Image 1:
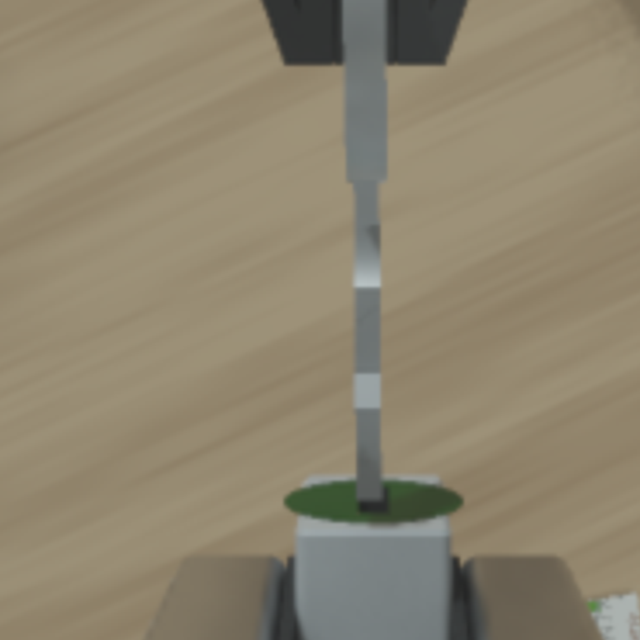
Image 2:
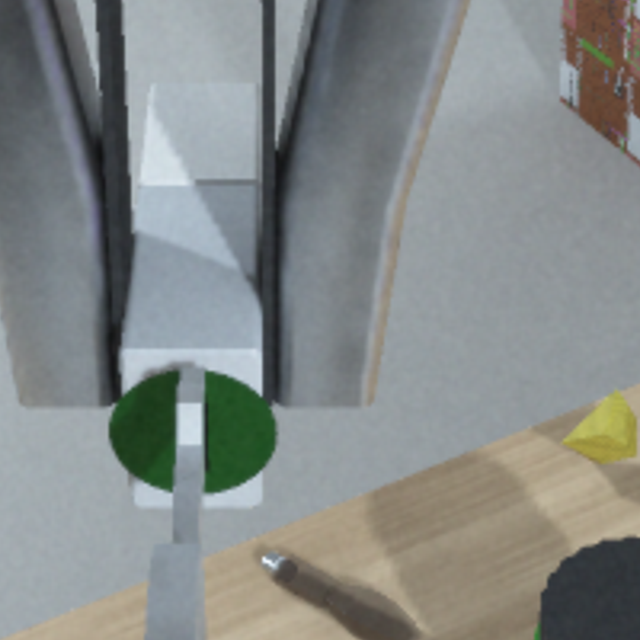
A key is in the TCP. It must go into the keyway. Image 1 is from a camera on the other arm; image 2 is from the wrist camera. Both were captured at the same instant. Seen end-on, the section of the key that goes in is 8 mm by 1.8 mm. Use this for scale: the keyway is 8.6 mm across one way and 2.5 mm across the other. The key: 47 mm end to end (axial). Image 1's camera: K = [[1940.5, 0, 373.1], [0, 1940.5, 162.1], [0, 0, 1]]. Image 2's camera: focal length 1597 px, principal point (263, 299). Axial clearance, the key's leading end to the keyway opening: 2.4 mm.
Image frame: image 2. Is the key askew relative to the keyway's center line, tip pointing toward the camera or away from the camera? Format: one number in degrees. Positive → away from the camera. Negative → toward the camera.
0.6

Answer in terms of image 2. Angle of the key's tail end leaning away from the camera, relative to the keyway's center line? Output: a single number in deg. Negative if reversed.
-0.6

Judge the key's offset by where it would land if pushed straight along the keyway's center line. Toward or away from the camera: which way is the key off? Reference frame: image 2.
Toward the camera

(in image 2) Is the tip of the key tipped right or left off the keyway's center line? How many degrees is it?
left, 0.4°
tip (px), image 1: (369, 495)
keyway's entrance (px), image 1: (373, 500)
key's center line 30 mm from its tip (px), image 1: (365, 84)
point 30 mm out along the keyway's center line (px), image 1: (373, 112)
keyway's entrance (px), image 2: (193, 433)
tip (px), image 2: (193, 378)
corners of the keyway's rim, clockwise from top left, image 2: (176, 394), (206, 394), (209, 472), (179, 472)
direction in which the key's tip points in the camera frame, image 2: [-0.01, -0.60, 0.80]
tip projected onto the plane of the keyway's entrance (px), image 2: (194, 359)
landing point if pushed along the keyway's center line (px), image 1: (369, 527)
